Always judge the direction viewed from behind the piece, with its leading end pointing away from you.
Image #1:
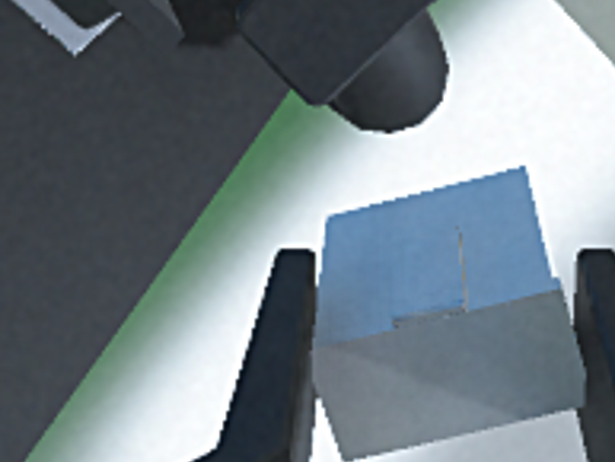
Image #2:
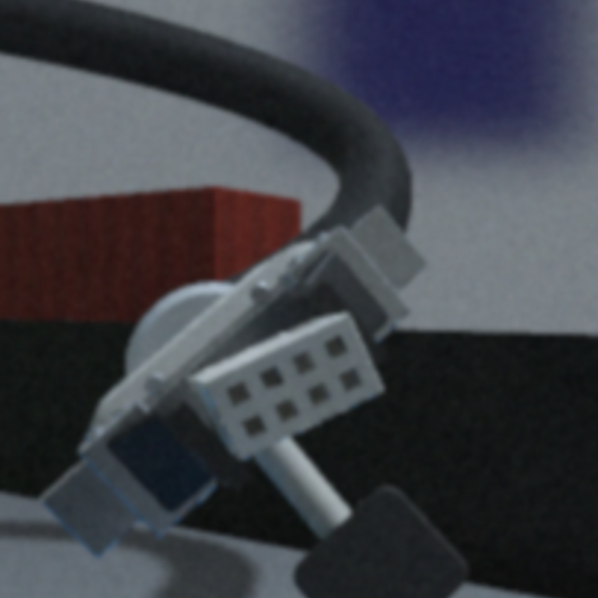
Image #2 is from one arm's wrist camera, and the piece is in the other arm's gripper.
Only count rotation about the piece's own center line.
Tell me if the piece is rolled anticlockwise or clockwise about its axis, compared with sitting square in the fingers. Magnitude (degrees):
anticlockwise, 16 degrees
